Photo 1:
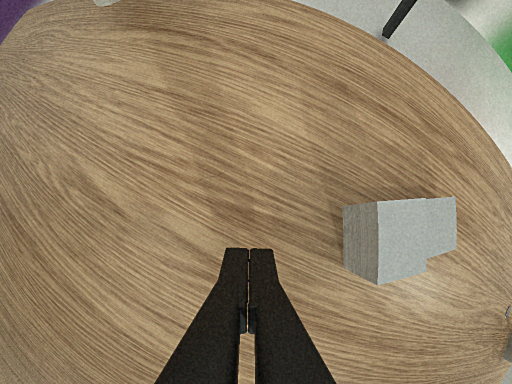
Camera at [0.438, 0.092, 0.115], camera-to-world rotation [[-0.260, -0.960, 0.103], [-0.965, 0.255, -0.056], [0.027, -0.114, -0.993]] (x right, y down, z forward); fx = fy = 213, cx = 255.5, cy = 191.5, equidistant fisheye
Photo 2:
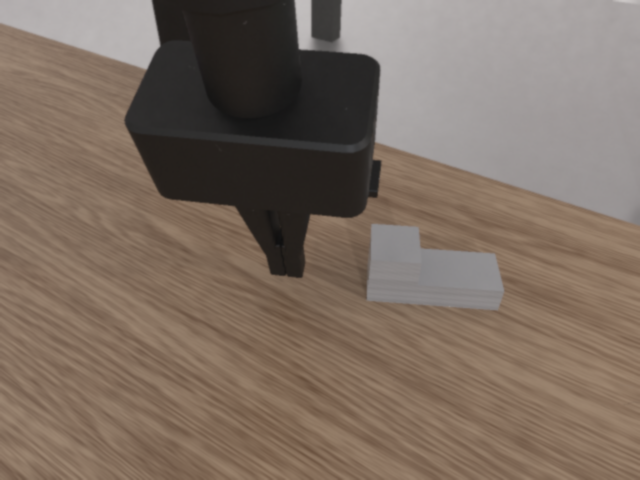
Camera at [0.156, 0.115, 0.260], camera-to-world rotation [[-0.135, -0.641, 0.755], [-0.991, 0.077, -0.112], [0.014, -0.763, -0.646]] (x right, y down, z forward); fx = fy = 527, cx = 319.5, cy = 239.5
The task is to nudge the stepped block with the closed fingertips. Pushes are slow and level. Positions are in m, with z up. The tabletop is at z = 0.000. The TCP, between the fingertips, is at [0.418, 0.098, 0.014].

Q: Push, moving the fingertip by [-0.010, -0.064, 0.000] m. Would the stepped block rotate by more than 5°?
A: No.

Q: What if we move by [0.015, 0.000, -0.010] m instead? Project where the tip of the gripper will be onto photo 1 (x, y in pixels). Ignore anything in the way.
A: [241, 229]

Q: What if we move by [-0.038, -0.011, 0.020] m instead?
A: [296, 340]

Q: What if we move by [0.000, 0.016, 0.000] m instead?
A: [217, 268]

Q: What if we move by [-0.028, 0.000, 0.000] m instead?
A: [263, 310]

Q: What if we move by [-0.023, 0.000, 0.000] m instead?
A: [261, 303]
